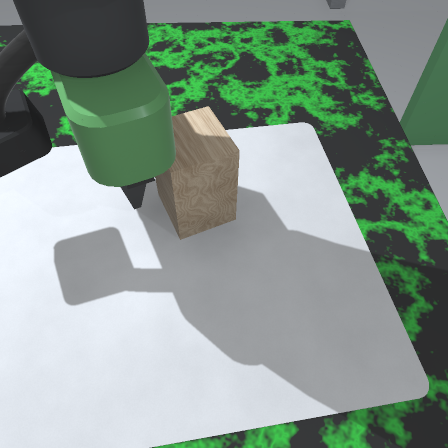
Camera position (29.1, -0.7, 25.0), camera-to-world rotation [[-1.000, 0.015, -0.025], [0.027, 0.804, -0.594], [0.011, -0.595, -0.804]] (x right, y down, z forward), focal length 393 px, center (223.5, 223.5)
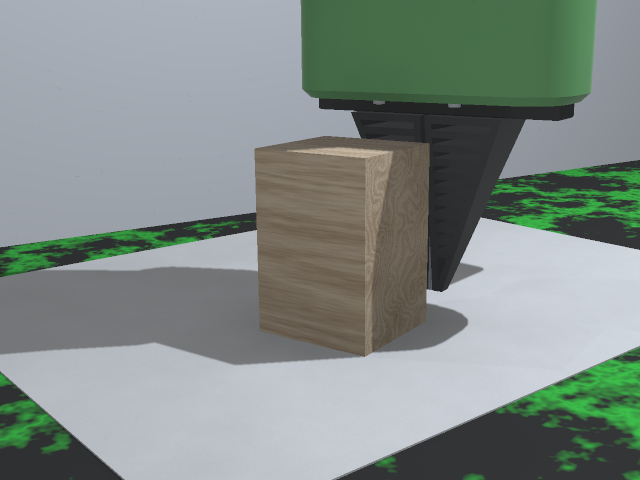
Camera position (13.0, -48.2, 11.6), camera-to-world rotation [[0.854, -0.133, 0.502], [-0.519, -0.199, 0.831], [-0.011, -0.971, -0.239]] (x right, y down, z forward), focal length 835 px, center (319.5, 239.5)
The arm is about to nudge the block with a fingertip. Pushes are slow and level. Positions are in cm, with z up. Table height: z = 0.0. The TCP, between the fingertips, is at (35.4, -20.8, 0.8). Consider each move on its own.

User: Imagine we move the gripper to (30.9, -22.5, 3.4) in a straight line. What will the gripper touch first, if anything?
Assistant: The block

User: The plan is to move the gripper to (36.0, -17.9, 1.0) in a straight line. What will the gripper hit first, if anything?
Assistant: Nothing

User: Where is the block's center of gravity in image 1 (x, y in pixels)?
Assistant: (193, 175)

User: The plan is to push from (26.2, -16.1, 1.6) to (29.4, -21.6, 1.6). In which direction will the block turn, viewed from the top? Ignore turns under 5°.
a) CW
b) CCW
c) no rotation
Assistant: b

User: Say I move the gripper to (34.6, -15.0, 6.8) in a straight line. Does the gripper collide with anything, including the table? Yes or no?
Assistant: No

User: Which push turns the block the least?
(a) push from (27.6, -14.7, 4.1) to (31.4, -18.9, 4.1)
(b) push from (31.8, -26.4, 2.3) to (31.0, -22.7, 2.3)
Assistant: (b)

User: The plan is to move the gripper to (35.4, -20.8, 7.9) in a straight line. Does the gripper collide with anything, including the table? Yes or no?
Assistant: No
